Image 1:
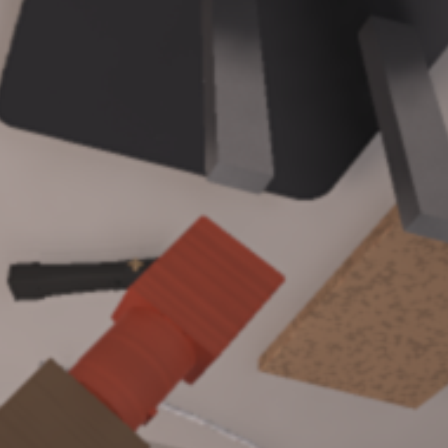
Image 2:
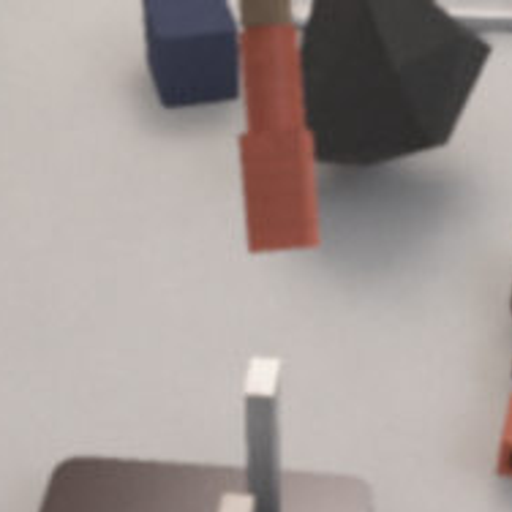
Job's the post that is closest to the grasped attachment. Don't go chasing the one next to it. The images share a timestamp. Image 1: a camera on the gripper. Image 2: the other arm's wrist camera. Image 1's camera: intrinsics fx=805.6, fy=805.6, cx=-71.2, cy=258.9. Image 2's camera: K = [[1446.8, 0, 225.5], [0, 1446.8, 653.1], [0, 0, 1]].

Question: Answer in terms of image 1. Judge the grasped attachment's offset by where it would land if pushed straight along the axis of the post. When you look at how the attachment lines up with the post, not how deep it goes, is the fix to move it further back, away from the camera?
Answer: Yes
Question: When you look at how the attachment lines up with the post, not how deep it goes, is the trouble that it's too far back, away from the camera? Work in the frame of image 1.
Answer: No
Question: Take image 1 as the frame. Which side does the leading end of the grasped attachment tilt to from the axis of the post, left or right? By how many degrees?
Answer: right, 33°
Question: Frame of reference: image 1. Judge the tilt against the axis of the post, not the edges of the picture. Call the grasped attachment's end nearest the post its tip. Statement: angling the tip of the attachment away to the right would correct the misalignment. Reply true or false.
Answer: false
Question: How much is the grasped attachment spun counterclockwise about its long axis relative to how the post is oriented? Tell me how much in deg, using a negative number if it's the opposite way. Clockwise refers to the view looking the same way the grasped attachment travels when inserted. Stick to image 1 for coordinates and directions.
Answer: 0
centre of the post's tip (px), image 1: (239, 178)
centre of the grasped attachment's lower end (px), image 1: (231, 261)
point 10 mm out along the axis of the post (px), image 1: (241, 217)
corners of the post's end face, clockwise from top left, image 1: (218, 161), (273, 175), (260, 195), (206, 181)
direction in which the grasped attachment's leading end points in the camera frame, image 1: [0.70, -0.59, 0.41]
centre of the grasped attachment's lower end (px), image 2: (285, 250)
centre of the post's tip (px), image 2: (262, 376)
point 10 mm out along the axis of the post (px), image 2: (261, 332)
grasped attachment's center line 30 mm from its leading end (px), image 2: (270, 68)
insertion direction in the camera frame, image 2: [0.03, 0.66, 0.75]
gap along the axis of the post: 25 mm
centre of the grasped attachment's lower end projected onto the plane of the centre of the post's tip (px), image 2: (285, 363)
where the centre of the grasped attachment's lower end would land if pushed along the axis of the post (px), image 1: (225, 158)
